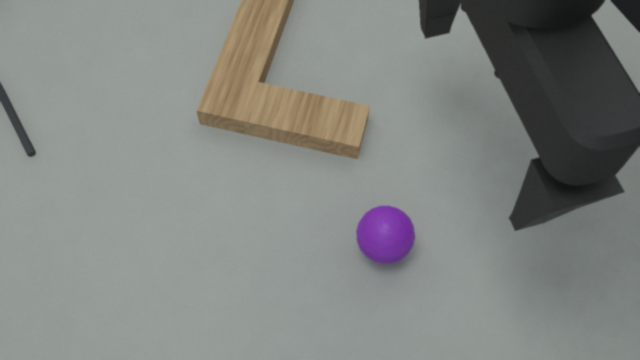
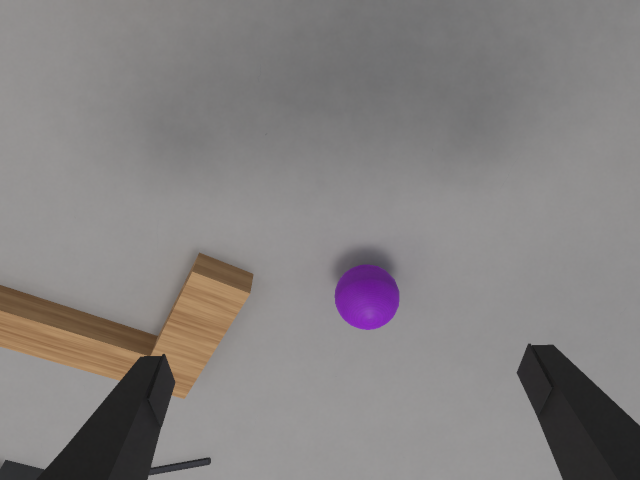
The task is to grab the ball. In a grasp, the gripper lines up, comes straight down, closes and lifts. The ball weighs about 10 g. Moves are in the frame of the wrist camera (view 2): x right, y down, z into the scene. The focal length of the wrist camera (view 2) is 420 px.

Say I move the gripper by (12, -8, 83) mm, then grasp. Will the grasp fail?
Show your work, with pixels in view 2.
Open fingertips: (254, 301) and (463, 295)
Their height above the table: 17 mm
Way in: clear.
The fingers overlap it by 15 mm from their tips.
Width at the pads: 31 mm
Once gripped, the pads press on it about 10° from head-on.
Weight: about 10 g
Center of mass: (366, 296), 1 mm horizontally from the middle of where it's gripped
The pads can hold that.
Answer: No.

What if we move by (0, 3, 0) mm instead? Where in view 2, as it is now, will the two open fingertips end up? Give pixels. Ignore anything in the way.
(170, 376) and (521, 366)

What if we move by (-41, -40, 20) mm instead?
(71, 231) and (373, 222)

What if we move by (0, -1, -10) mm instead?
(158, 375) and (538, 364)

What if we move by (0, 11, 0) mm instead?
(170, 404) and (521, 394)
